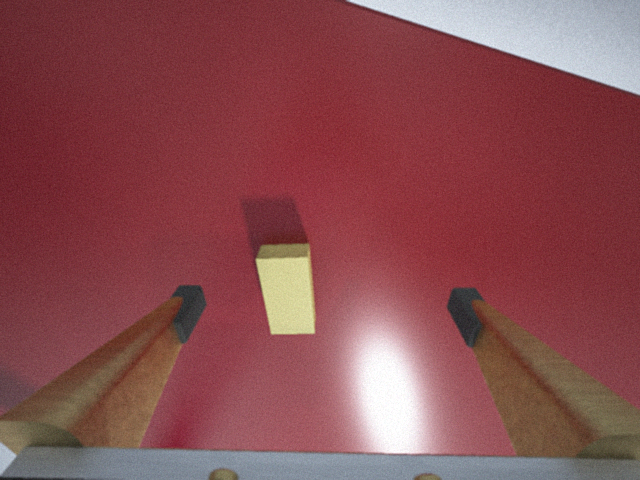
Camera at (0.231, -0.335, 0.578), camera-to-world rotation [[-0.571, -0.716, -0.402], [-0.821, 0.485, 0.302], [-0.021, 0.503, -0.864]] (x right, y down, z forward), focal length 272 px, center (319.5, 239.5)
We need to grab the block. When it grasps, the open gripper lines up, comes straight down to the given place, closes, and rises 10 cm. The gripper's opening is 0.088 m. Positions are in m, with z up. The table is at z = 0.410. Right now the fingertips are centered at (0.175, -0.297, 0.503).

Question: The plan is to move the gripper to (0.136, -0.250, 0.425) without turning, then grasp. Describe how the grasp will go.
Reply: It's held firmly, and lifts cleanly.
